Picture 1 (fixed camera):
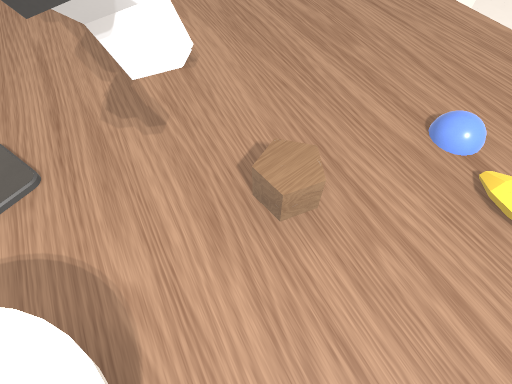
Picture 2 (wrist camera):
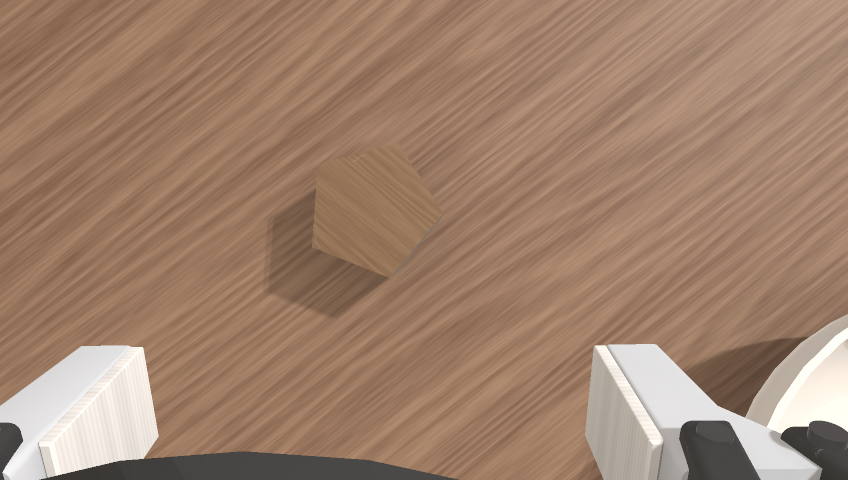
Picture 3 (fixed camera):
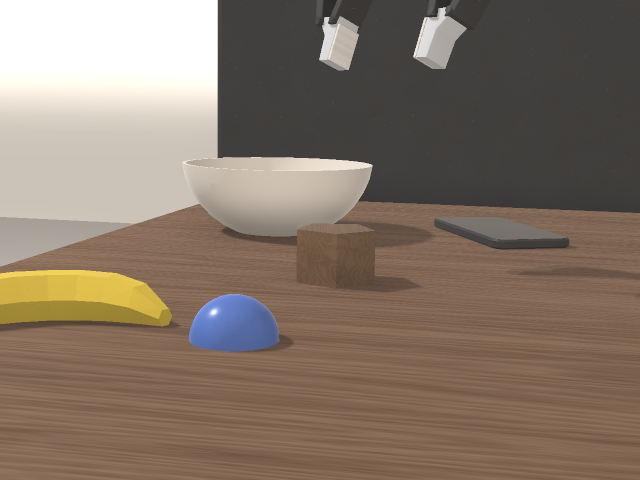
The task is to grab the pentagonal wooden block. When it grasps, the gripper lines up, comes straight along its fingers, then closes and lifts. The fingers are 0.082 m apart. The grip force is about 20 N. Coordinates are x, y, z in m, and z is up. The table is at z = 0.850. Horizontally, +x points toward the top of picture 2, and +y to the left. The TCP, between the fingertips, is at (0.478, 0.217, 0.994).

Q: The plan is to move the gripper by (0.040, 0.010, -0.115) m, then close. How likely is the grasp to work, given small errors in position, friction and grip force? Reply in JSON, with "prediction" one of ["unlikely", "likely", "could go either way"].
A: {"prediction": "likely"}
